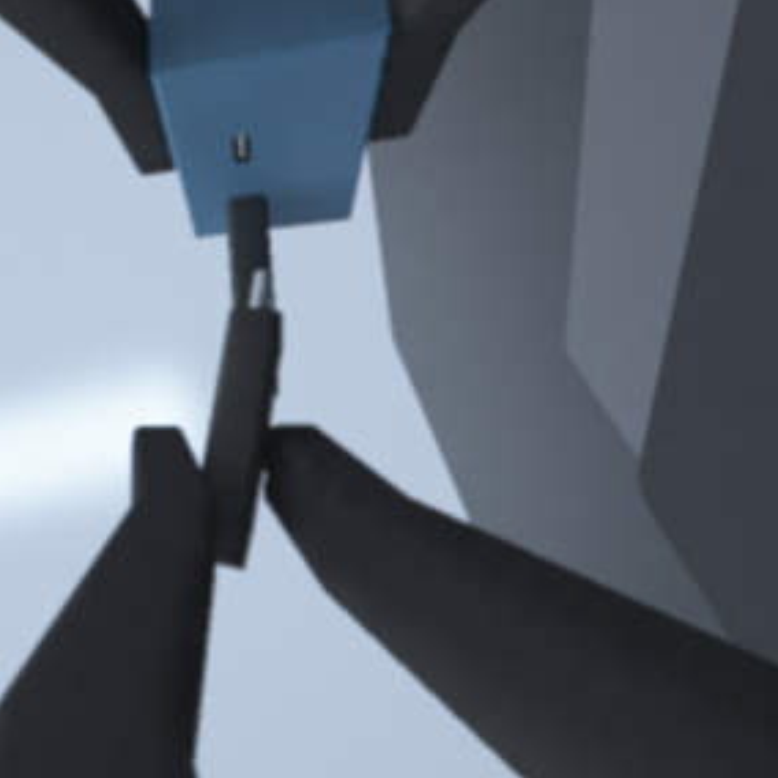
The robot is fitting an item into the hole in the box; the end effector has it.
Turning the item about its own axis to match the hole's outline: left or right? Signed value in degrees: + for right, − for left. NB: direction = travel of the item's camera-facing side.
0

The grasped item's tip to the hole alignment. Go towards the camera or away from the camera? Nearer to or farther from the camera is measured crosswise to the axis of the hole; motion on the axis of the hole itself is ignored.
away

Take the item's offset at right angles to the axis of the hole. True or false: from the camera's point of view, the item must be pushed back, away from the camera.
True

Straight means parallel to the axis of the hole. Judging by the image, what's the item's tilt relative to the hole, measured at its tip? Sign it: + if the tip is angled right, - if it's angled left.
12°

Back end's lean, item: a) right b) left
b

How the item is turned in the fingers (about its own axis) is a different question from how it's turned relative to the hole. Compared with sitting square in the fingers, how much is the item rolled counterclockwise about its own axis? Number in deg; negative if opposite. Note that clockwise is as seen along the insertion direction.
15

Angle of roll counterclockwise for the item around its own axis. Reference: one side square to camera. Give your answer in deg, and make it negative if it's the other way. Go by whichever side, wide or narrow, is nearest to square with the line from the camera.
5
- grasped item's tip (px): (265, 281)
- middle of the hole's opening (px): (241, 149)
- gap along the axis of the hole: 2.46 cm
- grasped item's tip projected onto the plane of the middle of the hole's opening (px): (254, 135)
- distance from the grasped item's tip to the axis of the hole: 0.43 cm
